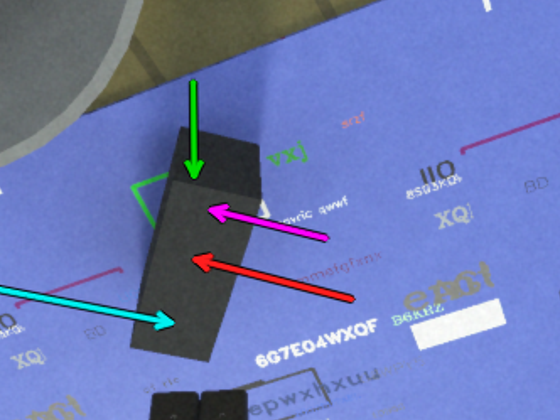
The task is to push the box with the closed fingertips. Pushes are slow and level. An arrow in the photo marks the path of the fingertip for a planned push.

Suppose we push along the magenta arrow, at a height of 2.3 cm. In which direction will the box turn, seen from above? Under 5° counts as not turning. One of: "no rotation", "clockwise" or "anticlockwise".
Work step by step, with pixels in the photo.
The push goes from (325, 238) to (211, 210).
In the photo, it goes mostly left.
The center of mass is at (194, 245). Projected to the push's height, it's at (193, 258).
The push's line passes above the center of mass.
Pushing left, above the center of mass, turns it counterclockwise.
Answer: anticlockwise
